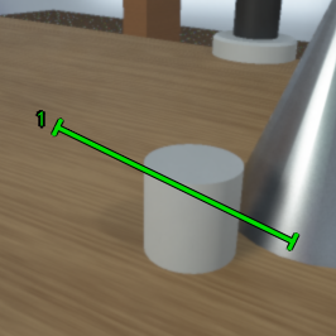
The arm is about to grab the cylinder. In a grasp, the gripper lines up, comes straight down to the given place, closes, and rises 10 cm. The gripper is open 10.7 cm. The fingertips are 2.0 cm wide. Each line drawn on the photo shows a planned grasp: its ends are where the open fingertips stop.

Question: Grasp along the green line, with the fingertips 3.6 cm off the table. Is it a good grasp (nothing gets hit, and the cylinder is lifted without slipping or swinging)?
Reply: No
